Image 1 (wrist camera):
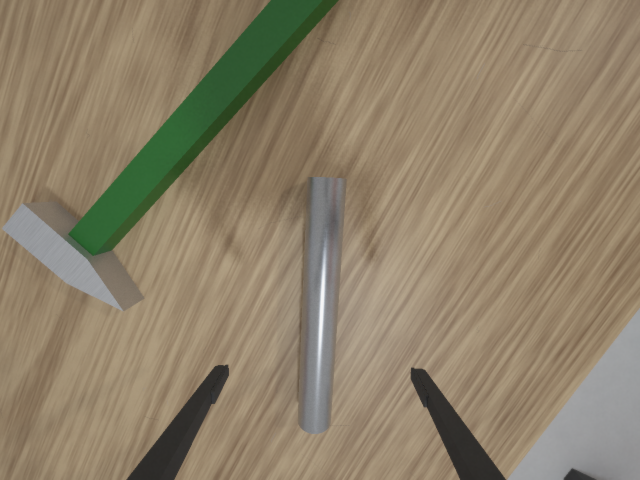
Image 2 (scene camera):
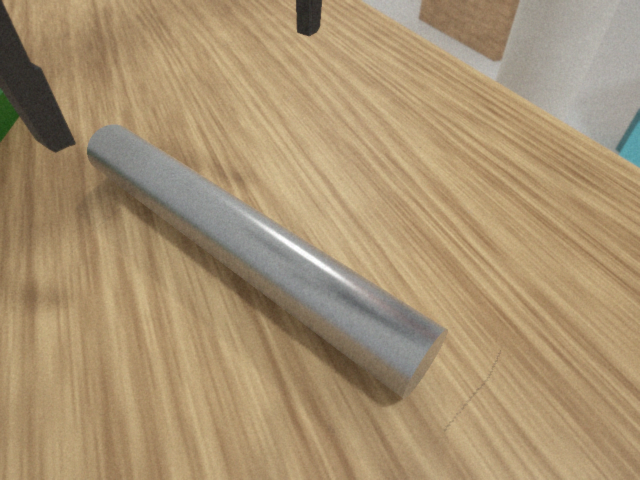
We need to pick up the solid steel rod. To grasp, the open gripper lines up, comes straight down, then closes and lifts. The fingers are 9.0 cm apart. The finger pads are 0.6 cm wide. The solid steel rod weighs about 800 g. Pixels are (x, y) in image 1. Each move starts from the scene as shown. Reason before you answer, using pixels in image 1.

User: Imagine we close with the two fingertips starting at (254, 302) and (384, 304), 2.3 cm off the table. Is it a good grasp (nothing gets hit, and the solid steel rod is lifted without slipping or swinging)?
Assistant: Way in: clear.
The fingers overlap it by 0.4 cm from their tips.
They meet a corner or a slope.
That's too steep for friction to hold.
Answer: No

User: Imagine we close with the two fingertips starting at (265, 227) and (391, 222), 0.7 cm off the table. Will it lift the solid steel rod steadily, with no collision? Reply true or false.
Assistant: Way in: clear.
The fingers overlap it by 1.9 cm from their tips.
Width at the pads: 2.6 cm
Once gripped, the pads press on it about 5° from head-on.
Weight: about 800 g
Center of mass: (320, 308), 6.1 cm horizontally from the middle of where it's gripped
That's more twist than the pads can resist.
Answer: false

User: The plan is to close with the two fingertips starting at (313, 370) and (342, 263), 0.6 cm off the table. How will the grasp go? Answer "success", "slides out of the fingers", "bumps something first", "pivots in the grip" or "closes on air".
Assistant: Way in: a finger hits the solid steel rod at (316, 389).
Answer: bumps something first

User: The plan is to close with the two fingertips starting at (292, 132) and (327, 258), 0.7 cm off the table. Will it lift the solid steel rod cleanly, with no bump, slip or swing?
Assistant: Way in: a finger hits the solid steel rod at (324, 267).
Answer: No.

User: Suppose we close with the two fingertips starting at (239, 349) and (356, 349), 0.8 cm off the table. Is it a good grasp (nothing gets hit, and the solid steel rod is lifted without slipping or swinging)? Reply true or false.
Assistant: Way in: clear.
The fingers overlap it by 1.8 cm from their tips.
Width at the pads: 2.6 cm
Once gripped, the pads press on it about 5° from head-on.
Weight: about 800 g
Center of mass: (320, 308), 3.5 cm horizontally from the middle of where it's gripped
That's more twist than the pads can resist.
Answer: false

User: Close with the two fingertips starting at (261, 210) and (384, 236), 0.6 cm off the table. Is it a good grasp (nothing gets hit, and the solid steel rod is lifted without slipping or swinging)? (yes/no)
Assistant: Way in: clear.
The fingers overlap it by 2.0 cm from their tips.
Width at the pads: 2.7 cm
Once gripped, the pads press on it about 10° from head-on.
Weight: about 800 g
Center of mass: (320, 308), 6.1 cm horizontally from the middle of where it's gripped
That's more twist than the pads can resist.
Answer: no

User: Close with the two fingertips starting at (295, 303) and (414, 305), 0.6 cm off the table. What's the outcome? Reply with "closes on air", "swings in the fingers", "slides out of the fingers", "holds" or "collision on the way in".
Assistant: Way in: clear.
The fingers overlap it by 2.1 cm from their tips.
Width at the pads: 2.6 cm
Once gripped, the pads press on it head-on.
Weight: about 800 g
Center of mass: (320, 308), 0.1 cm horizontally from the middle of where it's gripped
The pads can hold that.
Answer: holds

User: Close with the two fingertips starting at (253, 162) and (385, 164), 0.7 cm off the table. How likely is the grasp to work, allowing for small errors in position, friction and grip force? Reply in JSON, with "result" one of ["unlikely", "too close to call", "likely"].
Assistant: Way in: clear.
Between the pads: nothing. They close 0.6 cm to the side of it.
Answer: {"result": "unlikely"}
